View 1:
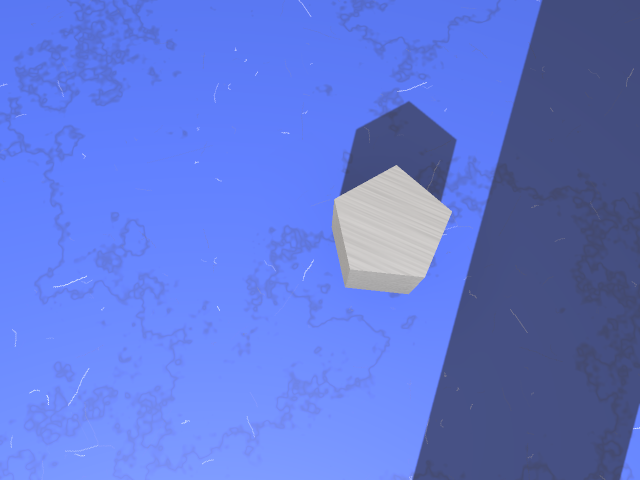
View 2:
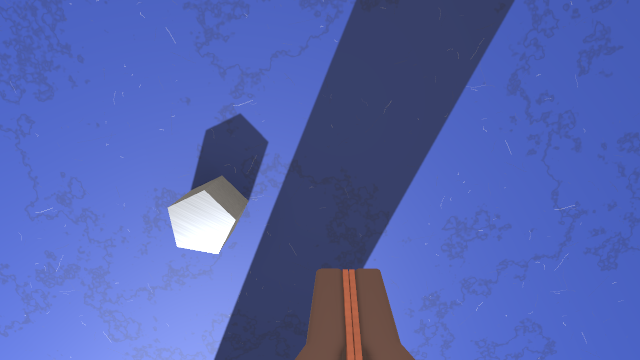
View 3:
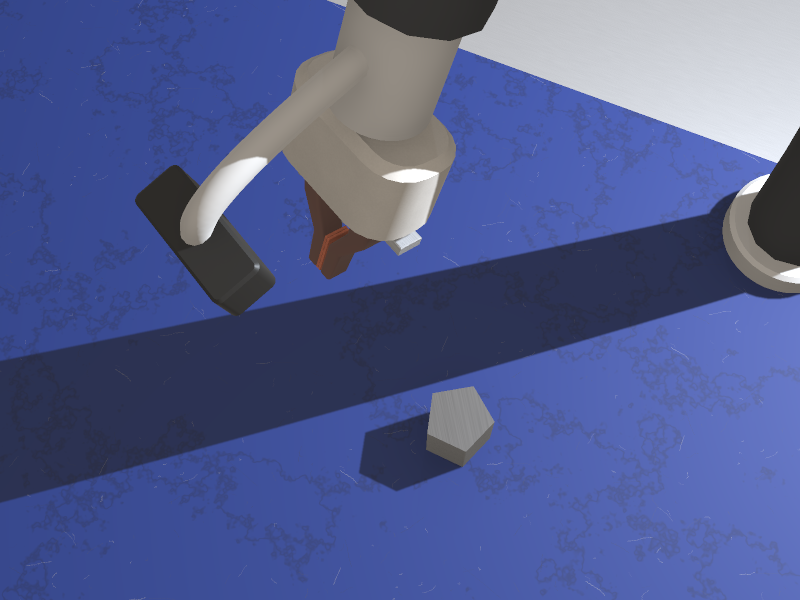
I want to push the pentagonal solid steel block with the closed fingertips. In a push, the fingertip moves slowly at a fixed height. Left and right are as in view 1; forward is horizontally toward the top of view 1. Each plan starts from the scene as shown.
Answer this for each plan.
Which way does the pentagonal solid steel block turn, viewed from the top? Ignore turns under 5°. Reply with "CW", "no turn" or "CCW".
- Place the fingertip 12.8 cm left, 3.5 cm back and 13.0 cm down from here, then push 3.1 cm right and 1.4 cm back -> CCW
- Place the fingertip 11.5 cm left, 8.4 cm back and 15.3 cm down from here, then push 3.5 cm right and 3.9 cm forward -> CCW
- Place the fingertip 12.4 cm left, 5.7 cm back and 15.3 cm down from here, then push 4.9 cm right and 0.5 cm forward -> CCW
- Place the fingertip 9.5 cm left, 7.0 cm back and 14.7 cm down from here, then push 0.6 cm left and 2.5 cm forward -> CW
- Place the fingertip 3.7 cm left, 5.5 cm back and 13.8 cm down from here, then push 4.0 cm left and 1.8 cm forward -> no turn
